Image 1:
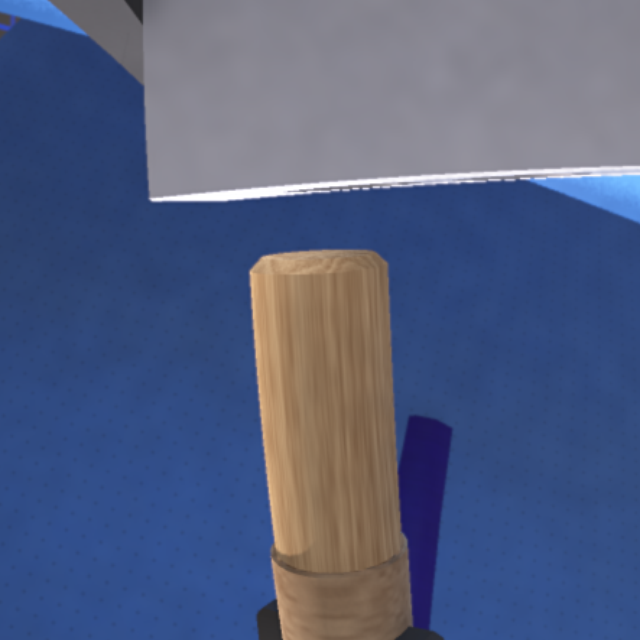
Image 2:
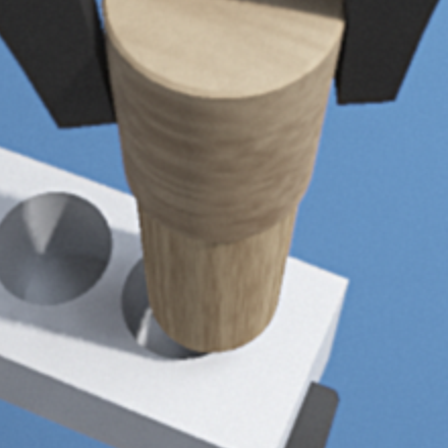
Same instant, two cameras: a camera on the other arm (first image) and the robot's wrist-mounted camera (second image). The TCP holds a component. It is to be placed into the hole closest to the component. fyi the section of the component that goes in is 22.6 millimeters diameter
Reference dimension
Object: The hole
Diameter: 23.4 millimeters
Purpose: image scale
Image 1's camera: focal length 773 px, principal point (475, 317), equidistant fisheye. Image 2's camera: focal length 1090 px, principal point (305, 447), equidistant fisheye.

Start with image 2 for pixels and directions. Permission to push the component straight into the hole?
Not yet. Tilt the component's back end 2° left, pivoting on its tip. Move the component 5.4 mm left and 3.6 mm away from the camera. Then push it straight in.
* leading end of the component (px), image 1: (318, 254)
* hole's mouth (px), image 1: (353, 187)
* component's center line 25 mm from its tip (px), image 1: (326, 403)
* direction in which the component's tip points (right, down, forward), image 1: [-0.02, -0.99, -0.17]
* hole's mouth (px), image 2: (184, 299)
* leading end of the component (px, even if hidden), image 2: (214, 294)
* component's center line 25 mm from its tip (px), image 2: (215, 236)
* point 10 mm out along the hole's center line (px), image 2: (181, 279)
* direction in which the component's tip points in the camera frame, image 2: [-0.09, 0.21, 0.97]
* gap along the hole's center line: 10.5 mm
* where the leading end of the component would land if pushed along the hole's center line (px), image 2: (215, 314)
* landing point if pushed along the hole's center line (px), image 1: (313, 189)

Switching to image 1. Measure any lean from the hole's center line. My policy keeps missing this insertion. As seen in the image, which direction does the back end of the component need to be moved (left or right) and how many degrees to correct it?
Right, 2 degrees

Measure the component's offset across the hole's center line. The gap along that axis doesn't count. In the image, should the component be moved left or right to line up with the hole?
Right

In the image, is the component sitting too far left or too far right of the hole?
Left
